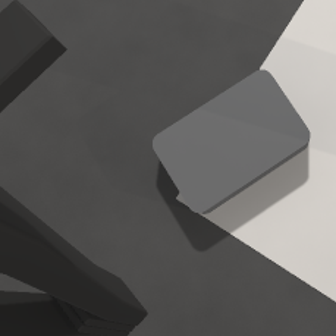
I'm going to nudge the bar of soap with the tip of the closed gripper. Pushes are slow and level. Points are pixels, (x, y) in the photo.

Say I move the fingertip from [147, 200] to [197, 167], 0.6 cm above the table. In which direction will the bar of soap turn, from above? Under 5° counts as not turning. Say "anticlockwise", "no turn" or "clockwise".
no turn
